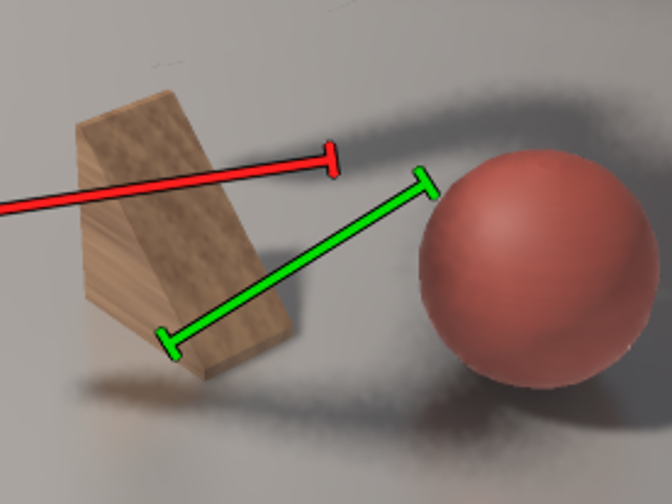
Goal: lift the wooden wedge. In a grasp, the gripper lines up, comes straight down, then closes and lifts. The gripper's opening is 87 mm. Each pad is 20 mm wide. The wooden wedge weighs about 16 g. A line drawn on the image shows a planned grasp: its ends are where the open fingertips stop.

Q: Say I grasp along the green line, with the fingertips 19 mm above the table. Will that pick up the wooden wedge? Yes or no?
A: No
